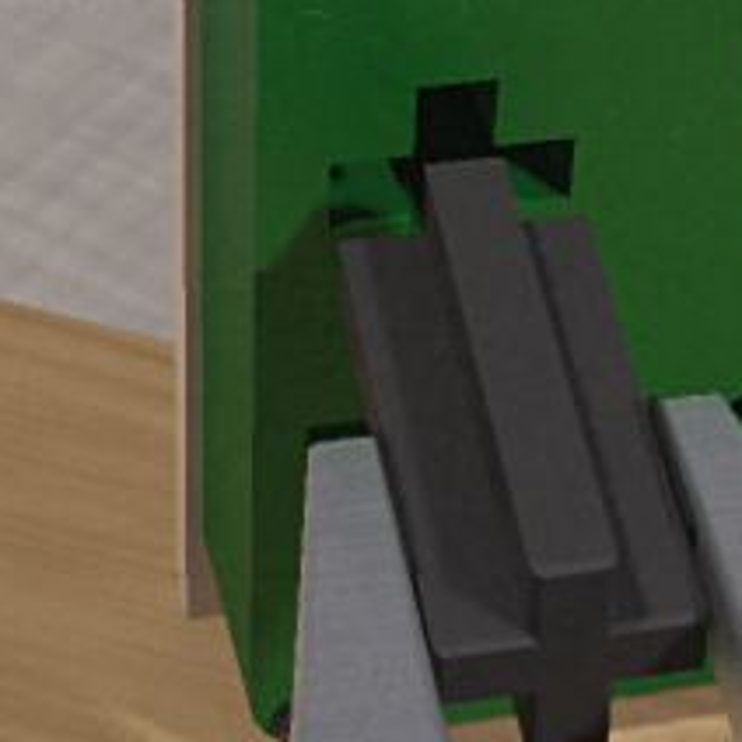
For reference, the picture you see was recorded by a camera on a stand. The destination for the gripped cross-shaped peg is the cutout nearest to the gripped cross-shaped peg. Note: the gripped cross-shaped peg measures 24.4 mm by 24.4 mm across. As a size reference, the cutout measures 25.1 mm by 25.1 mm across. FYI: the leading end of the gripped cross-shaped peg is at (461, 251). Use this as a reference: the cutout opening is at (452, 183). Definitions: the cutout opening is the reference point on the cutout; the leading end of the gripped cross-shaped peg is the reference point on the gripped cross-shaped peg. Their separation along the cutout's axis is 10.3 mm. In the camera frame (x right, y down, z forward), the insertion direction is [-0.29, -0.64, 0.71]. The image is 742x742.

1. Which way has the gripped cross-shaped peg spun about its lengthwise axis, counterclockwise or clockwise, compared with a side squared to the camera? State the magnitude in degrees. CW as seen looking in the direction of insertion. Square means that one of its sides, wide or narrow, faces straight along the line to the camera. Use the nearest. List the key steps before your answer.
Across its leading end, its midline runs from (345, 264) to (576, 238)
Square to the camera, that would run from (348, 281) to (574, 221)
So it's rolled about 11° clockwise
Final answer: 11° clockwise
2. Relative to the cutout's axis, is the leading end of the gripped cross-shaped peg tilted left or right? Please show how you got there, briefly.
Leading end at (461, 251)
50 mm back along its center line: (561, 623)
If it were straight, that would be at (597, 609)
The difference has a component of 38.5 px left
At about 11.4 px/mm, that's 38.5 / 11.4 = 3.4 mm
Its tail end leans asin(3.4 / 50) = 4° that way, so its leading end points right
Final answer: Right
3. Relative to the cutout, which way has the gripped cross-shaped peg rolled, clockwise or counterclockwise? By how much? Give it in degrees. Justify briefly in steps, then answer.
Across its leading end, its midline runs from (345, 264) to (576, 238)
Matched to the cutout, that would run from (345, 260) to (576, 242)
So it's rolled about 3° counterclockwise
Final answer: 3° counterclockwise
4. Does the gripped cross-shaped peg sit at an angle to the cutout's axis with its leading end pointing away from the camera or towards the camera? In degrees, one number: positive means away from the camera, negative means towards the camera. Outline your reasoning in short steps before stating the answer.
If it were straight, the gripped cross-shaped peg would be seen about 42° from end-on
It's seen about 43° from end-on
Its tail end leans 43 - 42 = 1° away from the camera, so its leading end points towards the camera
Final answer: -1
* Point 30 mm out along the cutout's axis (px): (527, 379)
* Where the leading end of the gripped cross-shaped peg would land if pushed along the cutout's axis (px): (437, 186)
